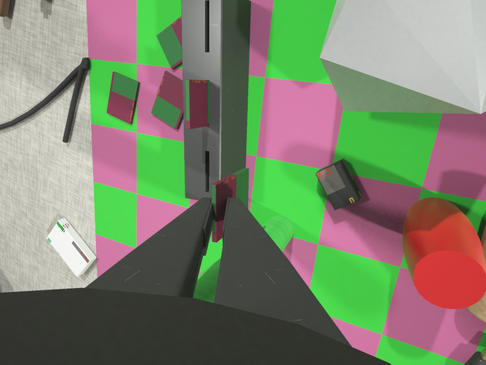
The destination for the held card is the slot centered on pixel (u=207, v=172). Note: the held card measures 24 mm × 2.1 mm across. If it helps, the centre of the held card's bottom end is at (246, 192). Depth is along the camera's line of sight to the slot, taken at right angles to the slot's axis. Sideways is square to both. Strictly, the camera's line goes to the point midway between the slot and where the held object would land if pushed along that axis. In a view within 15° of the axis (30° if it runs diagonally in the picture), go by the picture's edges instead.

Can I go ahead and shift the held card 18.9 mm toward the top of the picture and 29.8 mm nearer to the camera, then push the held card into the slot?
No. That move goes the wrong way. Shift the held card 18.9 mm toward the top of the picture and 29.8 mm further from the camera. Then push it straight in.

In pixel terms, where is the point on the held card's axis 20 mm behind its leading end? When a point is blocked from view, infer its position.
(227, 205)

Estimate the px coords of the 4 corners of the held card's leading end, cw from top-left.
(245, 167), (249, 168), (248, 216), (244, 216)

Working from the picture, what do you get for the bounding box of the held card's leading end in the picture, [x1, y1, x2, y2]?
[244, 167, 249, 216]

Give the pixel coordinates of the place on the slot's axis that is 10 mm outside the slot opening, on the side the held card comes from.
(198, 175)

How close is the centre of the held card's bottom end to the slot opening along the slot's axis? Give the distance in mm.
23.9 mm

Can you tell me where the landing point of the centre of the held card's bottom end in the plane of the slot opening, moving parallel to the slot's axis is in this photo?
(264, 180)

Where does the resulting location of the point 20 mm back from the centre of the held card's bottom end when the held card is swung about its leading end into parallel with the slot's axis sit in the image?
(227, 205)
